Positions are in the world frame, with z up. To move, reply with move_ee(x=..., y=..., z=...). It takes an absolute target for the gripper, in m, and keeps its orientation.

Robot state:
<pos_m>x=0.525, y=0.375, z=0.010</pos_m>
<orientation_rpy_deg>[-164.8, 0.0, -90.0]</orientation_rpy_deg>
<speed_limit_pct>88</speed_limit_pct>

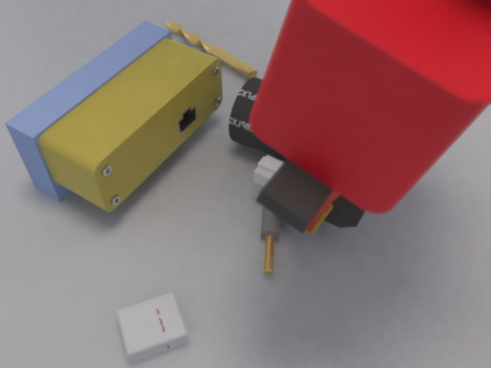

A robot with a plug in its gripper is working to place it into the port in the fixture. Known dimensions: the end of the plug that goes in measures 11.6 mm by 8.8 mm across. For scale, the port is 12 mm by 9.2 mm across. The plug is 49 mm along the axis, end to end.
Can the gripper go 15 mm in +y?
move_ee(x=0.525, y=0.390, z=0.010)
